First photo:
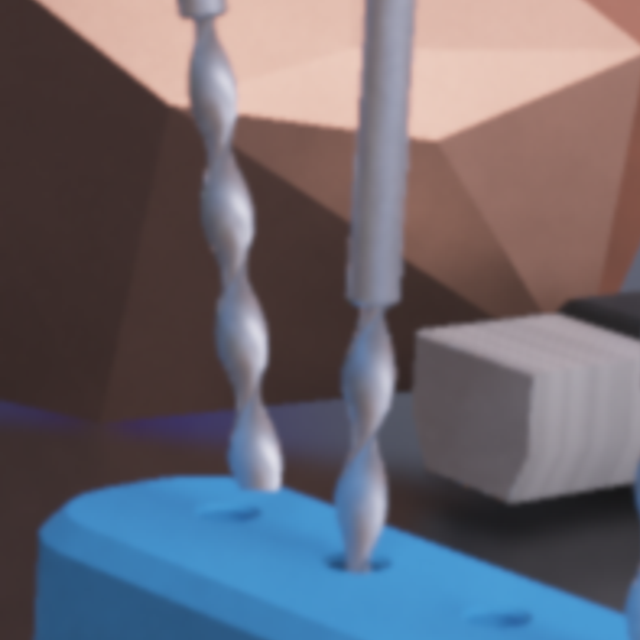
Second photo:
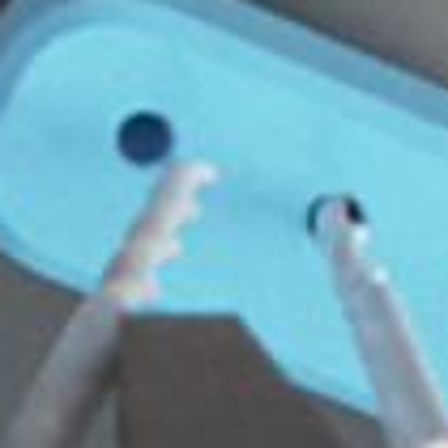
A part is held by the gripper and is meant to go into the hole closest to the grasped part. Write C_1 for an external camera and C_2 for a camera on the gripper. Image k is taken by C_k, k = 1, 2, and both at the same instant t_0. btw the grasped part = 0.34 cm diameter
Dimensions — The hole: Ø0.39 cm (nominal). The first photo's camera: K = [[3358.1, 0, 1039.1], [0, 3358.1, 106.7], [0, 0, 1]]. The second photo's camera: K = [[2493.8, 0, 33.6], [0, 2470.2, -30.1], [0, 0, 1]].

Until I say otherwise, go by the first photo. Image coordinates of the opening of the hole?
x=227, y=512
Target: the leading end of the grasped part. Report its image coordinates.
x=258, y=488
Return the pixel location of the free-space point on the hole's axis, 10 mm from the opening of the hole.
x=235, y=373
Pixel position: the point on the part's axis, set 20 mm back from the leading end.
x=225, y=202
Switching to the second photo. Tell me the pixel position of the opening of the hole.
x=143, y=139
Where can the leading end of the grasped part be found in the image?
x=190, y=169
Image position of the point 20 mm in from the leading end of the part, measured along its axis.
x=144, y=254
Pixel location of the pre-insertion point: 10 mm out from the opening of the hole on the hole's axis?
x=149, y=179
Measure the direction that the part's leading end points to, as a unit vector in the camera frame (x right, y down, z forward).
[0.19, -0.17, 0.97]
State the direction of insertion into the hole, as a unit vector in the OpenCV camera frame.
[0.01, -0.18, 0.98]
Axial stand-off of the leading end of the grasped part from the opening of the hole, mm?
3 mm
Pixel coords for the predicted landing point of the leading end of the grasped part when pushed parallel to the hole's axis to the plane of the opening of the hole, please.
x=188, y=159
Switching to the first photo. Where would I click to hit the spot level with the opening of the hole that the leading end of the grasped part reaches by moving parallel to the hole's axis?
x=256, y=523
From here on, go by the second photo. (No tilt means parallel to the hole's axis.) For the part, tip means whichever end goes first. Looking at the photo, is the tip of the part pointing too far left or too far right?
It's pointing too far right.
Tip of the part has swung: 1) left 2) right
2
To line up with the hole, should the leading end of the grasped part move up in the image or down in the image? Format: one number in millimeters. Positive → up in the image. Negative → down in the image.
+1
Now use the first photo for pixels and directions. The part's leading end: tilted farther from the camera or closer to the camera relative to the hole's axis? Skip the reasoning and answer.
Closer
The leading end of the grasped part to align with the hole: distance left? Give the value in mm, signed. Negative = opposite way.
+2
